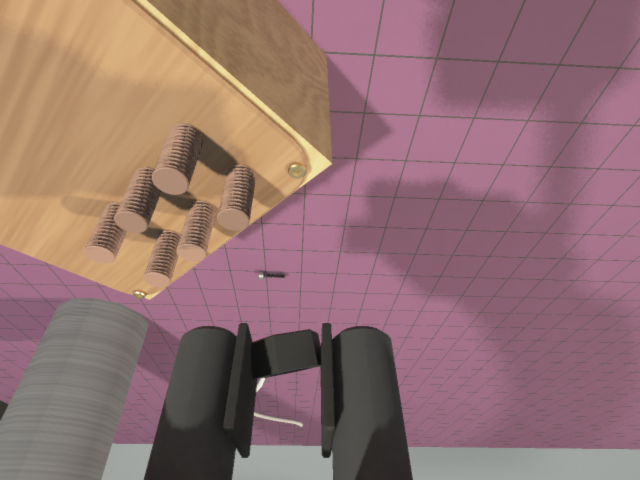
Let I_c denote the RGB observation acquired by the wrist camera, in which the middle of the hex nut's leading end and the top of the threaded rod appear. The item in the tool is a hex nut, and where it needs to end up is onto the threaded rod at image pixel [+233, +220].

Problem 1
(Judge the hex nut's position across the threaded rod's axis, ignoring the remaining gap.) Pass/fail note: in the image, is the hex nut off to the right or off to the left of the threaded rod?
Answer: Off to the right
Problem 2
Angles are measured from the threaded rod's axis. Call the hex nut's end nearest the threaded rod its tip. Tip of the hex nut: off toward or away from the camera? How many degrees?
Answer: Toward, 16.5°
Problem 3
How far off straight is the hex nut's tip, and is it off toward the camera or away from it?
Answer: 16.5°, toward the camera
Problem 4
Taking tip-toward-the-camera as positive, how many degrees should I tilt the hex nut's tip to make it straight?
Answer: -16.5 degrees
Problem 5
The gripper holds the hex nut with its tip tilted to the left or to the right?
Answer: The tip is tilted to the left.
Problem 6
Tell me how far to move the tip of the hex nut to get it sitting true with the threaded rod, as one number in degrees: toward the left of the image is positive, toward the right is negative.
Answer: -14.4°
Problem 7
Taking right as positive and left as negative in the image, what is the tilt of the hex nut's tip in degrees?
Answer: -14.4°
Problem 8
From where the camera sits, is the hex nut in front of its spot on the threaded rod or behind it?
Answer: behind
